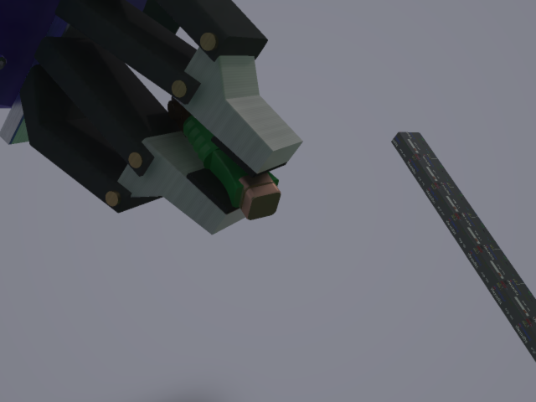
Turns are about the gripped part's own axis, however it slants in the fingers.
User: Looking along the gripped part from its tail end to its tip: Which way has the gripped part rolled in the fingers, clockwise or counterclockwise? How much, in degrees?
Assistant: 26 degrees clockwise

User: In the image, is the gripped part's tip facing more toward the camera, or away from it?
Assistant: toward
